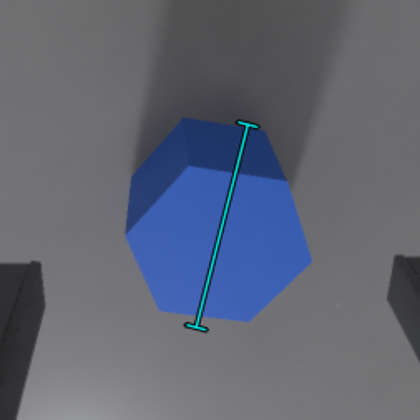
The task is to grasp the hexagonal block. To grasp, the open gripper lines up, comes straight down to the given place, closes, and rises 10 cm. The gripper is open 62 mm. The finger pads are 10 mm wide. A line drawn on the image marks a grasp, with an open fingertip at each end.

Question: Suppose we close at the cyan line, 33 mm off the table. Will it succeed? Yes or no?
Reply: Yes
